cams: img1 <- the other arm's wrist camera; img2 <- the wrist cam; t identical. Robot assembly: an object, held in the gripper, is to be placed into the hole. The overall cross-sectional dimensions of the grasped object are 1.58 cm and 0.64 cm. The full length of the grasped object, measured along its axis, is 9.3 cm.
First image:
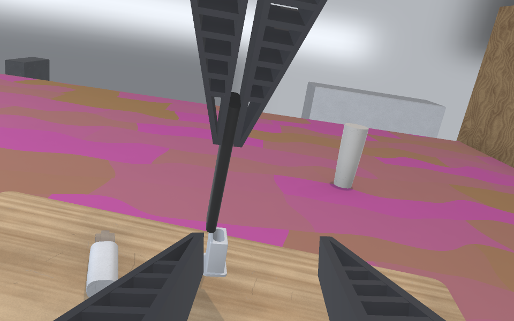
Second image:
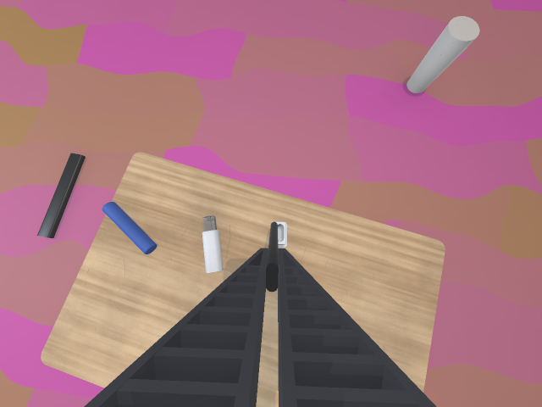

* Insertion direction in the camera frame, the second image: [0.02, 0.21, 0.98]
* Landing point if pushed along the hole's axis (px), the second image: [274, 231]
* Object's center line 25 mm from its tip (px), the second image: [273, 238]
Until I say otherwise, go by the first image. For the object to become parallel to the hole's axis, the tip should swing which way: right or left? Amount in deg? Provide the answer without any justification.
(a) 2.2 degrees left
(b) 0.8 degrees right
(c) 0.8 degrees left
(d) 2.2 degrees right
d
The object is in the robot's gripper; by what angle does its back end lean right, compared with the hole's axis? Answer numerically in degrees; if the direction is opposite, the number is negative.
2.2
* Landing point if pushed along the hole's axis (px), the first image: [209, 233]
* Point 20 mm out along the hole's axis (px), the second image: [280, 230]
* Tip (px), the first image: [211, 223]
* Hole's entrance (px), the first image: [218, 234]
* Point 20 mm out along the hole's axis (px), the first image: [222, 207]
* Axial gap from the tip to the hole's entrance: 7.0 mm
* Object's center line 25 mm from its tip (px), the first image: [216, 196]
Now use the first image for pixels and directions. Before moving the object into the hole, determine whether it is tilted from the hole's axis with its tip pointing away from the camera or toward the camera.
Away
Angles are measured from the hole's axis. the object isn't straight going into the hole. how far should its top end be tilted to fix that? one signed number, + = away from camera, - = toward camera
+20.7°
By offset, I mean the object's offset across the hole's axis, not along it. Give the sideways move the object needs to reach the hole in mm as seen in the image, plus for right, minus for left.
+5.7 mm
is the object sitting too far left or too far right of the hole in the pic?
too far left
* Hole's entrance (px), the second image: [280, 232]
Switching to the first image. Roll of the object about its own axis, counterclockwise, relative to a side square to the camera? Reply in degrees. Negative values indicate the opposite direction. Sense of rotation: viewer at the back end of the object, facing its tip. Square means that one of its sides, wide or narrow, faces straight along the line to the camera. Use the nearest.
6.9
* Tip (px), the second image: [274, 230]
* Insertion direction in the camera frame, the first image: [-0.16, 0.94, 0.30]
